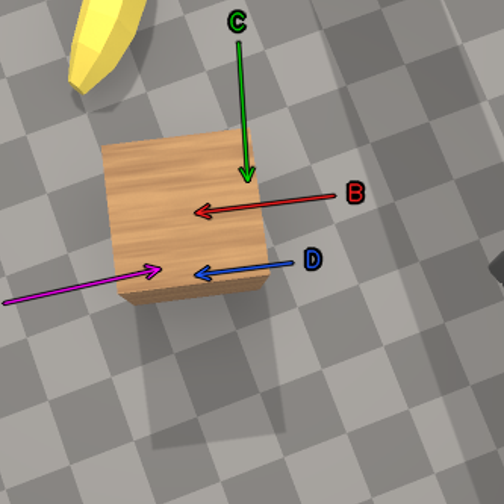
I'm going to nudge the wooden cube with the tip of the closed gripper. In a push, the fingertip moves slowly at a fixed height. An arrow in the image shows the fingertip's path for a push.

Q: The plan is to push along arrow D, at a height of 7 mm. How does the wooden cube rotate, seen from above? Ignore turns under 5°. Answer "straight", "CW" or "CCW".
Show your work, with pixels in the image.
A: The push goes from (291, 262) to (196, 274).
In the image, it goes mostly left.
The center of mass is at (187, 224). Projected to the push's height, it's at (188, 233).
The push's line passes below the center of mass.
Pushing left, below the center of mass, turns it clockwise.
Answer: CW
